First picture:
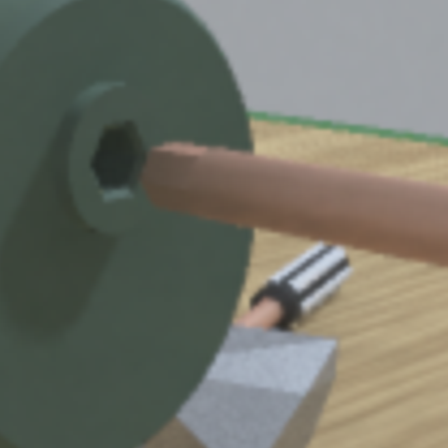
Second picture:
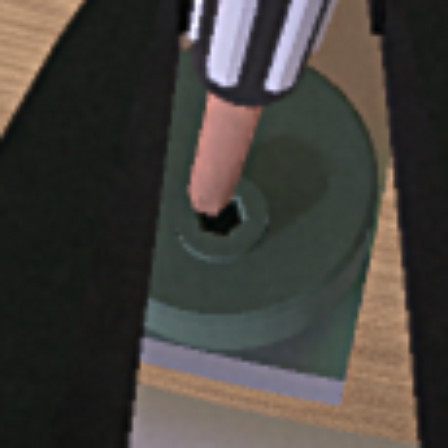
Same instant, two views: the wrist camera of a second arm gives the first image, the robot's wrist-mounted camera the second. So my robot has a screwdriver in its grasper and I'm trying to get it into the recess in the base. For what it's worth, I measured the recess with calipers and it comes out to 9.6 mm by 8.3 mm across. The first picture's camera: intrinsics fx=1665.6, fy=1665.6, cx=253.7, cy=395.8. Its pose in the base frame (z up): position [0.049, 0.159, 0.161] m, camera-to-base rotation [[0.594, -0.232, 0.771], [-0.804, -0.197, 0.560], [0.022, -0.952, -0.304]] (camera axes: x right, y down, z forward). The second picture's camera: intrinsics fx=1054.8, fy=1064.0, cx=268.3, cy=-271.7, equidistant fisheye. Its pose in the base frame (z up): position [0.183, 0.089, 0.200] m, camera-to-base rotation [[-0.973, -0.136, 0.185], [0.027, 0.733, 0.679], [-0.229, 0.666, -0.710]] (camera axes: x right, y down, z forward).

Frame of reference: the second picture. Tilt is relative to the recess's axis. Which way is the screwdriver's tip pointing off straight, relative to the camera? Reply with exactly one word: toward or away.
away
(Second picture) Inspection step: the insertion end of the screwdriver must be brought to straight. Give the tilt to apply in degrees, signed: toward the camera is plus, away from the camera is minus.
5°
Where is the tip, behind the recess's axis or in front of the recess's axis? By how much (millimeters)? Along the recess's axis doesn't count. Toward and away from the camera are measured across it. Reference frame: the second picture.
2 mm behind
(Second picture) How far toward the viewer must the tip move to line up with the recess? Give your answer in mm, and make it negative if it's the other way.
2
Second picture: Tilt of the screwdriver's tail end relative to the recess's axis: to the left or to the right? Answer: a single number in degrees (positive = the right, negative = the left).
8
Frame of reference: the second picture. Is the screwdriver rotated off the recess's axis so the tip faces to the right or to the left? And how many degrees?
8° left
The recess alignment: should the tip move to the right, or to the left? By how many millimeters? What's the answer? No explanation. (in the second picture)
2 mm right
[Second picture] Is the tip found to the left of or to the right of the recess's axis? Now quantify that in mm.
2 mm left
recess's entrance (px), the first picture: (119, 160)
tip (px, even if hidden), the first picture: (162, 174)
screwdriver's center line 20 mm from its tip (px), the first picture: (267, 193)
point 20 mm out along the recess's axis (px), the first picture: (238, 179)
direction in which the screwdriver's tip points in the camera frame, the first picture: [-0.69, -0.21, 0.69]
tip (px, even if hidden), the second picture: (209, 196)
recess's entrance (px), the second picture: (220, 214)
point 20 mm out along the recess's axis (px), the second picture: (214, 178)
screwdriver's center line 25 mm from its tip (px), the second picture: (220, 155)
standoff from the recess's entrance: 6 mm
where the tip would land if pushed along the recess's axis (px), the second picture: (211, 205)
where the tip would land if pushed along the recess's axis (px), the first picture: (131, 169)
